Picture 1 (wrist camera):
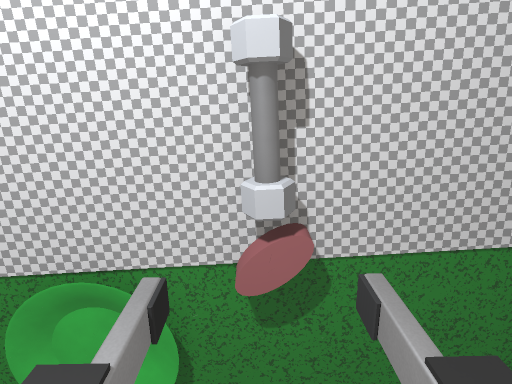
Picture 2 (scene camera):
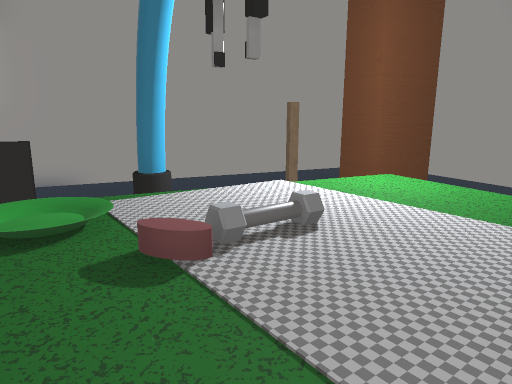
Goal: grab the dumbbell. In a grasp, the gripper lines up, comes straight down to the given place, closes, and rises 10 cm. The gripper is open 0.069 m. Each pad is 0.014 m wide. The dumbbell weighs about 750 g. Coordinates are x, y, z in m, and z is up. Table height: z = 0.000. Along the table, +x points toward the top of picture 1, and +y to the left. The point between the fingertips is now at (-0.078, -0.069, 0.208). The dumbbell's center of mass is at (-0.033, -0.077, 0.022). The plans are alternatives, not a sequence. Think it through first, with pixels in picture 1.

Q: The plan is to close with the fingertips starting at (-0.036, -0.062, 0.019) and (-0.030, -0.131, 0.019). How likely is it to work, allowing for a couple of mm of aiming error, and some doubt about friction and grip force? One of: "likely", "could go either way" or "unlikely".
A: Open fingertips: (247, 128) and (325, 121)
Their height above the table: 0.019 m
Way in: clear.
The fingers overlap it by 0.015 m from their tips.
Width at the pads: 0.024 m
Once gripped, the pads press on it head-on.
Weight: about 750 g
Center of mass: (265, 124), 0.003 m horizontally from the middle of where it's gripped
The pads can hold that.
Answer: likely

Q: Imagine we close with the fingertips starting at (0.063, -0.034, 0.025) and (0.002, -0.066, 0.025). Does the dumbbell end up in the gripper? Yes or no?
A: Open fingertips: (211, 1) and (252, 83)
Their height above the table: 0.025 m
Way in: a finger hits the dumbbell at (264, 88).
Answer: No
